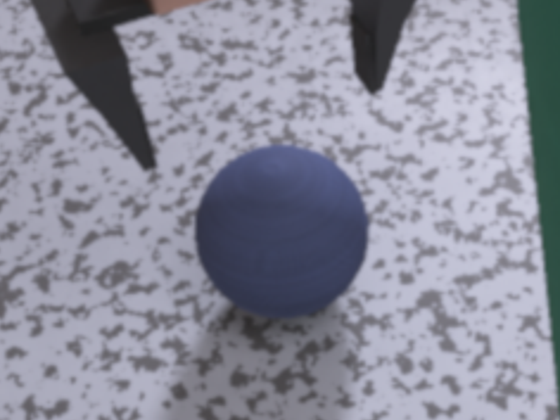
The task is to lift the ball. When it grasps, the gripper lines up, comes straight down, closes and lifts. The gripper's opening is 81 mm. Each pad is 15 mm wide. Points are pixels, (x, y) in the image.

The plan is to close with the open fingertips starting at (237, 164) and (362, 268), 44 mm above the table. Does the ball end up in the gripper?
Yes.
